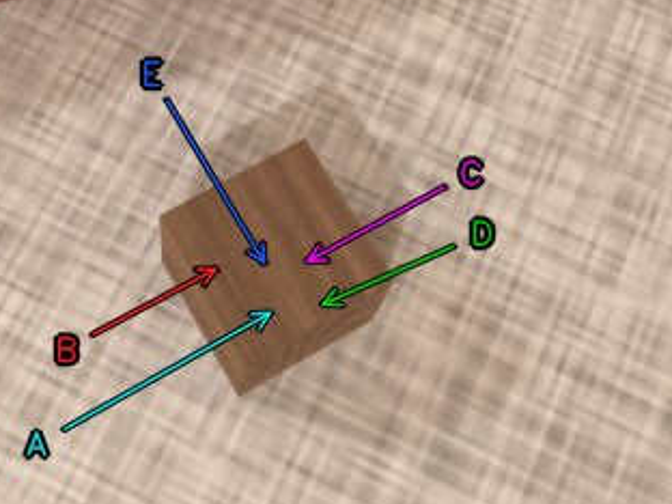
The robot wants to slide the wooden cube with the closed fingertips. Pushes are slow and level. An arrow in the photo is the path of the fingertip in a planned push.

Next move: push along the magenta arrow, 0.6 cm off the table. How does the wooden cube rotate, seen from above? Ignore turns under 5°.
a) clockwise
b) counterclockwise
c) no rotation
c
